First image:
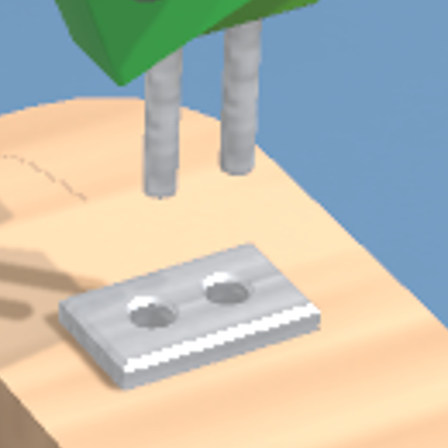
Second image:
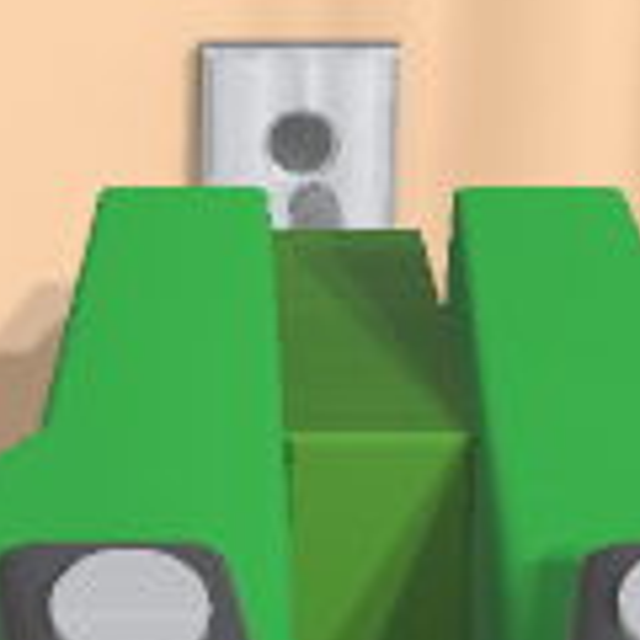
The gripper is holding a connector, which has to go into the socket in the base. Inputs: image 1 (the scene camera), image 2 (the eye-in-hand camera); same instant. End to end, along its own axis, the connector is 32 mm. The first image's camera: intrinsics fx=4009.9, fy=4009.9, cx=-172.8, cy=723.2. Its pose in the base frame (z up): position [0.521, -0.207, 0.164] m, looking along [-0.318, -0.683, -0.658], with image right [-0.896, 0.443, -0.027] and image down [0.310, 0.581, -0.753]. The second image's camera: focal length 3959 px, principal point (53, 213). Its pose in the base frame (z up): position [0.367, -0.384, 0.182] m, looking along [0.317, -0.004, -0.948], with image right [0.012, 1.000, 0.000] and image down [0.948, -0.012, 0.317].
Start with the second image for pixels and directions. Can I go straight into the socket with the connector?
Yes. It's lined up and straight, so push it straight in.
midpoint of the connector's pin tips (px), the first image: (198, 177)
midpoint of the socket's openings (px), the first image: (189, 300)
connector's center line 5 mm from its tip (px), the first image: (201, 104)
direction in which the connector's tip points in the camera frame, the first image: [0.03, 0.75, 0.66]
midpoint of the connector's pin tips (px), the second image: (312, 266)
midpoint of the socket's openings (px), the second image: (299, 204)
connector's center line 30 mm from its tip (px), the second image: (371, 574)
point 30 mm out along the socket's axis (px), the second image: (351, 481)
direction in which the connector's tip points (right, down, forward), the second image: [0.00, -0.32, 0.95]
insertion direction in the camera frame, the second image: [0.00, -0.32, 0.95]
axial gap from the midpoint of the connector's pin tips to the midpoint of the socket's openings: 8.6 mm
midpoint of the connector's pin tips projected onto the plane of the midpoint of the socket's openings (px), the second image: (299, 198)
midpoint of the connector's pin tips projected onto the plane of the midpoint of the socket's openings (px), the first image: (193, 299)
